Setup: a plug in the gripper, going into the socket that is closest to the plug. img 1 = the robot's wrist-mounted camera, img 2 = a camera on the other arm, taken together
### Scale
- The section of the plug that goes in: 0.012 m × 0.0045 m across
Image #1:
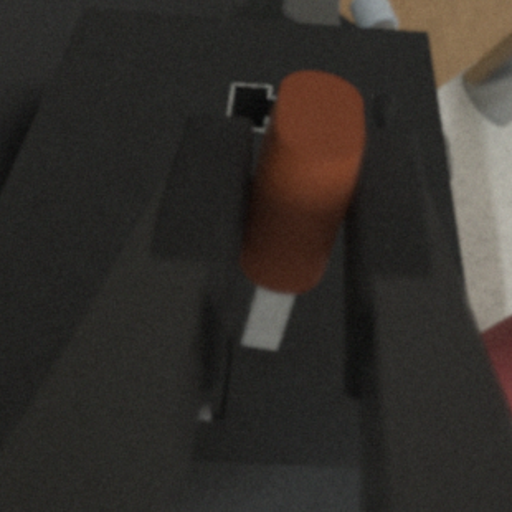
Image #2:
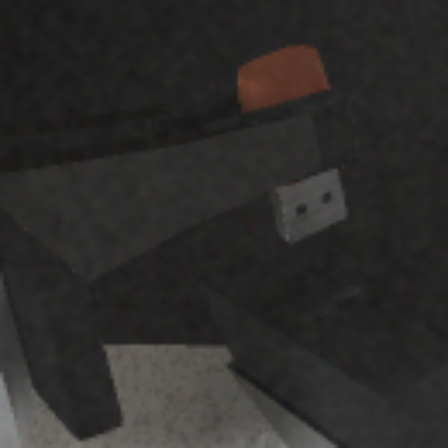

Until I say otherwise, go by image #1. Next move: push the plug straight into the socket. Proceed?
Not yet. Swing the plug's back end 9 deg left and 4 deg closer to the camera, pivoting on its tip. Move the plug 6.6 mm left and 1.1 mm farther from the camera. Then guide it straight in.
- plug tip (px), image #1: (263, 306)
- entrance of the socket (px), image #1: (212, 376)
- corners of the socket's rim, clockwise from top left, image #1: (202, 335), (234, 337), (224, 420), (189, 419)
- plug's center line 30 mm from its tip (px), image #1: (317, 124)
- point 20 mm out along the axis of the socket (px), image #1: (209, 295)
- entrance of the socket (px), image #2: (332, 304)
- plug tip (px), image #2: (313, 226)
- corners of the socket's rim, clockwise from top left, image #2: (299, 316), (352, 285), (364, 291), (311, 323)
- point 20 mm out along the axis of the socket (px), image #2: (296, 212)
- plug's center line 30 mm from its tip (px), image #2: (279, 71)
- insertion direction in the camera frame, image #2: [0.32, 0.82, 0.48]
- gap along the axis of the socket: 18.8 mm
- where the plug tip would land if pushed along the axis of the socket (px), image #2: (348, 314)
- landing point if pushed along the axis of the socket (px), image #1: (260, 381)

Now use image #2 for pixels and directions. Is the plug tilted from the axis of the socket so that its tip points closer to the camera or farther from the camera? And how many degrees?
farther, 7 deg

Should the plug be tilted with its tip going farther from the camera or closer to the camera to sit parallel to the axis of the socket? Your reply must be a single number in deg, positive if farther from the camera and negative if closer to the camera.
-7
